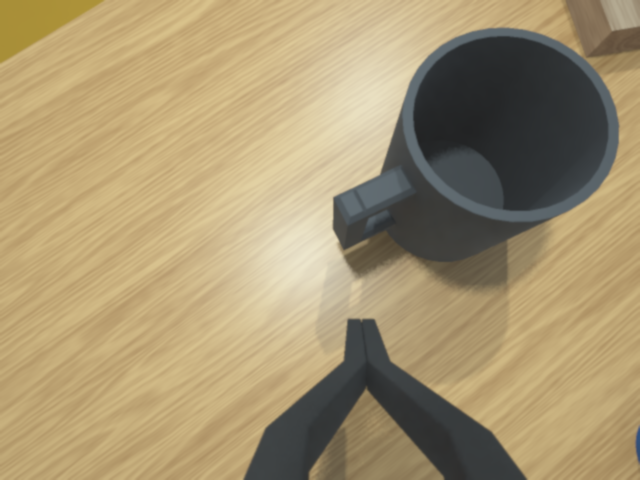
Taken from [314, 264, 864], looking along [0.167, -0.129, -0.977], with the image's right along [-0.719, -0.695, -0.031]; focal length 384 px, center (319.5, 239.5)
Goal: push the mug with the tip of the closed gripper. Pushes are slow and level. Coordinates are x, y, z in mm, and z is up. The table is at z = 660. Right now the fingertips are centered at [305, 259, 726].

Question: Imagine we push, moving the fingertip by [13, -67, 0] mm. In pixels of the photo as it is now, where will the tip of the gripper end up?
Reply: [457, 176]

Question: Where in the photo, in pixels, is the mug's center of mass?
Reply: [450, 178]

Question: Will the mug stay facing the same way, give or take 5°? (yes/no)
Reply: yes
